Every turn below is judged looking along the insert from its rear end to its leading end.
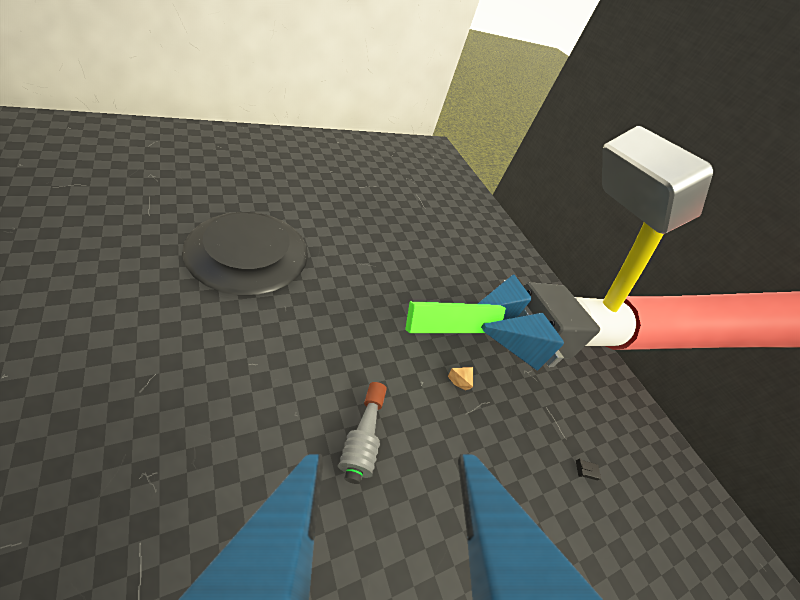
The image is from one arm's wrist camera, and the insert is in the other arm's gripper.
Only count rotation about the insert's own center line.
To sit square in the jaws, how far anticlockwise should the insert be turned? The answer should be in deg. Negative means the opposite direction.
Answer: 29
